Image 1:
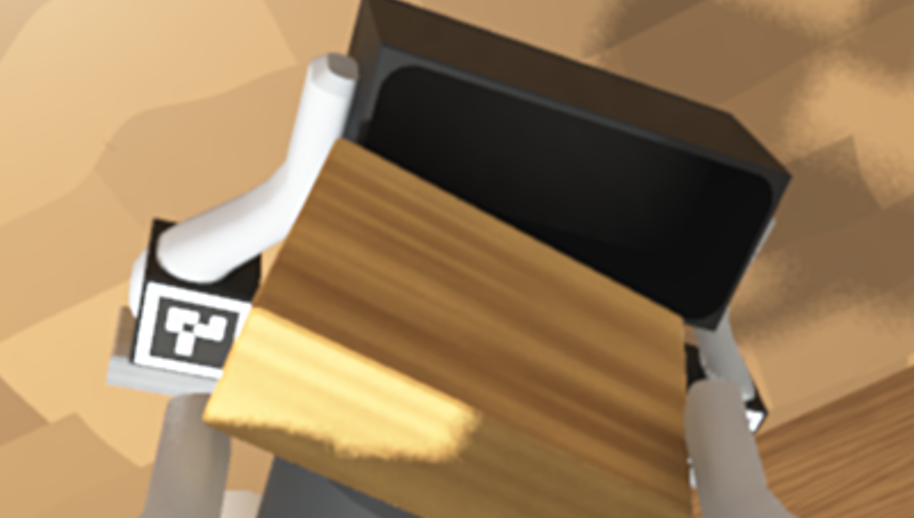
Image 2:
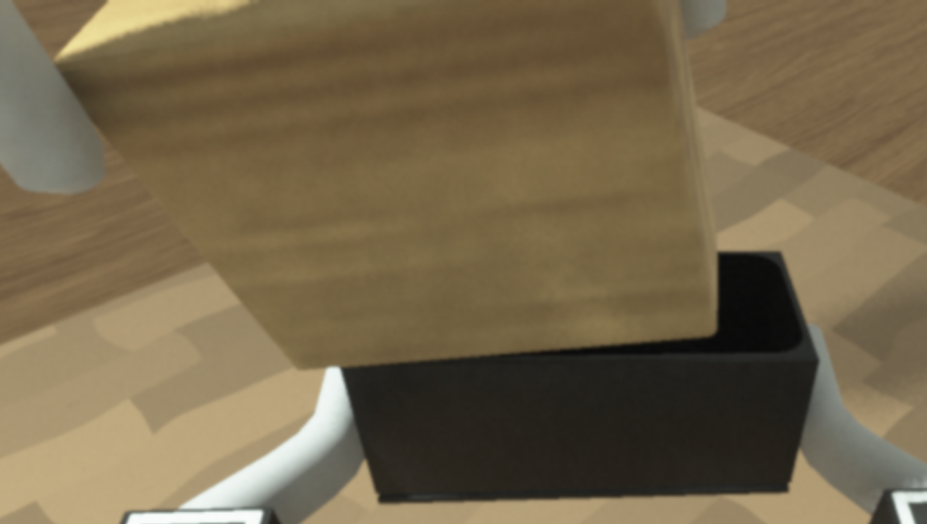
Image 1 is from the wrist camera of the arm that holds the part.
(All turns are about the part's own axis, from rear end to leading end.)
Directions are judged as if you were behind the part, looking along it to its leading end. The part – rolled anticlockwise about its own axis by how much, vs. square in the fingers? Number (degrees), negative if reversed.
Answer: -27
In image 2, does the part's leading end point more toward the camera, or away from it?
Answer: Away
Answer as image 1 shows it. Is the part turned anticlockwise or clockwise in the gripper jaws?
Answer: Clockwise
